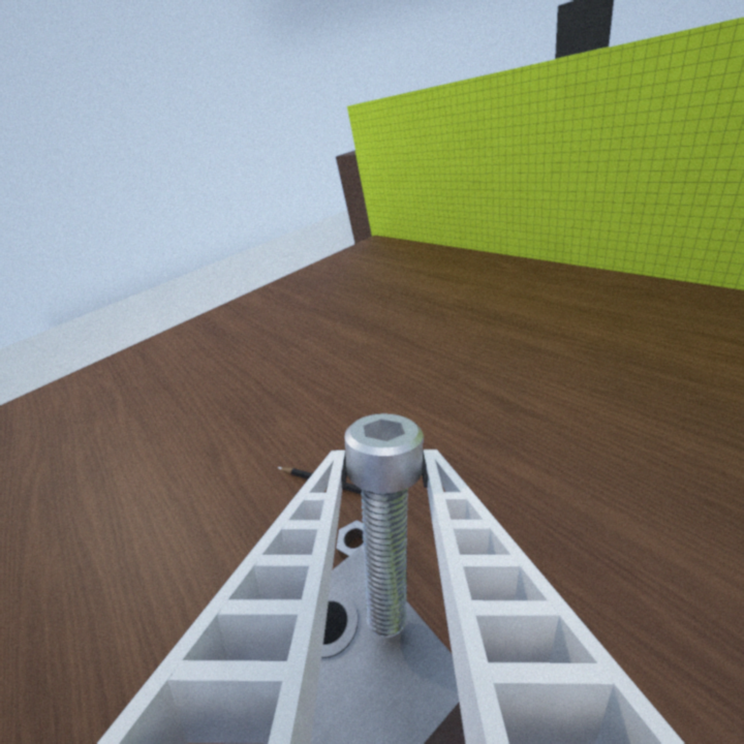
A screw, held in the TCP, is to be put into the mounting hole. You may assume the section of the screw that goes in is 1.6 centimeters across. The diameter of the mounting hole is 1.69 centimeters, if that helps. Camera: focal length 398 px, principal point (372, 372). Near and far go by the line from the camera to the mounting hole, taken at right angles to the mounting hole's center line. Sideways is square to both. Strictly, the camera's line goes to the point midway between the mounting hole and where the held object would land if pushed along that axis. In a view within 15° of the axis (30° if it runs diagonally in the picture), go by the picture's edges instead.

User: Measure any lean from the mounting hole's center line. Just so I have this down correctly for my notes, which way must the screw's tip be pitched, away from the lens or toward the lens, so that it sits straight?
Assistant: Away

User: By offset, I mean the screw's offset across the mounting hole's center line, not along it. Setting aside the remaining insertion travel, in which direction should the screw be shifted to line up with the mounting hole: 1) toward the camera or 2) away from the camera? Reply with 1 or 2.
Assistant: 2

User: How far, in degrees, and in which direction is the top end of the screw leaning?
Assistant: 15° to the right

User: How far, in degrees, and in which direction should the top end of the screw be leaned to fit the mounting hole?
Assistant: 15° to the left

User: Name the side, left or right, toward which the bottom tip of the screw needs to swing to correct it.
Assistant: right

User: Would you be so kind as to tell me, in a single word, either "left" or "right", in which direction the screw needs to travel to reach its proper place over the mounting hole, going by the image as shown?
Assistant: left
